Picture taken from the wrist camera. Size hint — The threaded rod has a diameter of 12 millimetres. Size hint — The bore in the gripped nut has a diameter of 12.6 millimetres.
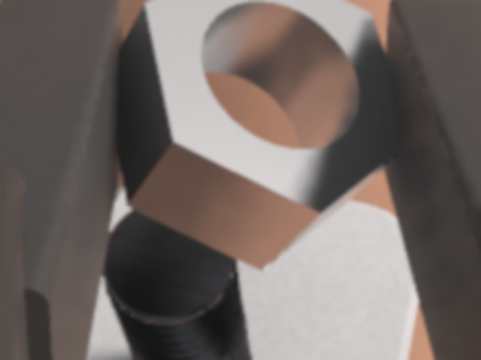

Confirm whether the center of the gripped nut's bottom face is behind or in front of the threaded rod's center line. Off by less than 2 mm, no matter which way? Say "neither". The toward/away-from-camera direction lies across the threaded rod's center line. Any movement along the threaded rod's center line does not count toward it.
behind
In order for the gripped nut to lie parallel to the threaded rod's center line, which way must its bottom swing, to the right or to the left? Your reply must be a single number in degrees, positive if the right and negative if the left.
26
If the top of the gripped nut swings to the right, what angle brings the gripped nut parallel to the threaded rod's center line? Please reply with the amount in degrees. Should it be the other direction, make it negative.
-26
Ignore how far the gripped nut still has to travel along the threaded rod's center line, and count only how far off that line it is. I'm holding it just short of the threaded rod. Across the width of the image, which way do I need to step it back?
To the left.
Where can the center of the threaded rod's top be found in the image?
(167, 255)
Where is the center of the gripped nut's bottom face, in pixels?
(228, 139)
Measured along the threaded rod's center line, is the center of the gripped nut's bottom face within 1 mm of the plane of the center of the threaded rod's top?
no
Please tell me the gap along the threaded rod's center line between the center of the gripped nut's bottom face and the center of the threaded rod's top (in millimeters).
12
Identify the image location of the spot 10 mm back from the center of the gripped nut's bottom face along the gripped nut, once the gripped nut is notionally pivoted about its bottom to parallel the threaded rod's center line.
(218, 68)
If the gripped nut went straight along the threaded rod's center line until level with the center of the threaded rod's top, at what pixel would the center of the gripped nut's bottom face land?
(237, 208)
